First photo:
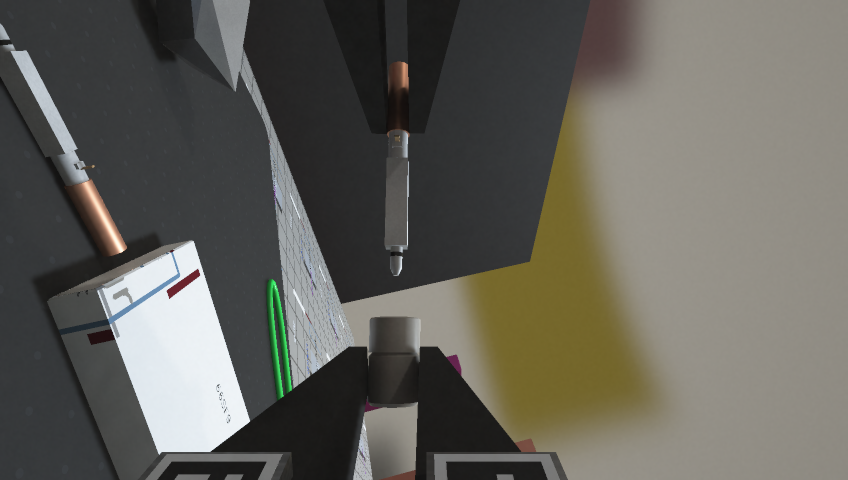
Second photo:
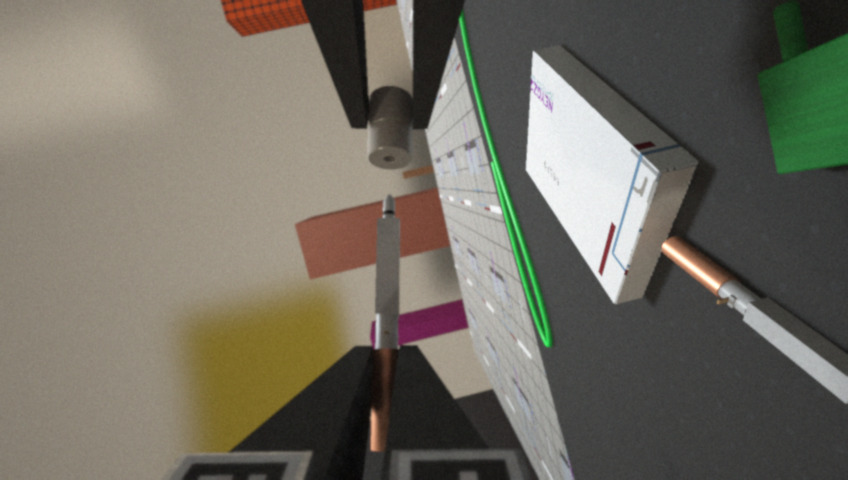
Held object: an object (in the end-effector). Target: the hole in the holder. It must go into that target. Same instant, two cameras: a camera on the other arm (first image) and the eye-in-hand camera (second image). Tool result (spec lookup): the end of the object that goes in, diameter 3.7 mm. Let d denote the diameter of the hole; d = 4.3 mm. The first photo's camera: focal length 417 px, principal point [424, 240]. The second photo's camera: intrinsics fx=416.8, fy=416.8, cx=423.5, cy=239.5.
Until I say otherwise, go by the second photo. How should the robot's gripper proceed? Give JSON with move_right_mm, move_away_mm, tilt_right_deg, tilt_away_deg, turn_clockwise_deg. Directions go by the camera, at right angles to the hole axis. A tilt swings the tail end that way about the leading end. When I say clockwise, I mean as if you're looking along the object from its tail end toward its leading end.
{"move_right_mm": 0.0, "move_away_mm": 0.0, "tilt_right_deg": 0, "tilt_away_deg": 0, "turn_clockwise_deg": 0}
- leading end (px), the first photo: [395, 275]
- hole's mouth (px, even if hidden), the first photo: [395, 318]
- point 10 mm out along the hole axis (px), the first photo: [395, 284]
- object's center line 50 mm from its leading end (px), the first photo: [398, 127]
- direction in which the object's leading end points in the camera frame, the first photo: [0.00, 0.97, -0.26]
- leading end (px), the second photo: [389, 195]
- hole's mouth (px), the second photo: [389, 159]
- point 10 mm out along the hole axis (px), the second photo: [389, 187]
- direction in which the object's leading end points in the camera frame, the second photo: [-0.01, -0.95, 0.31]
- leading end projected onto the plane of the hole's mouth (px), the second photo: [389, 159]
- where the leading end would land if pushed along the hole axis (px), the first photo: [395, 318]
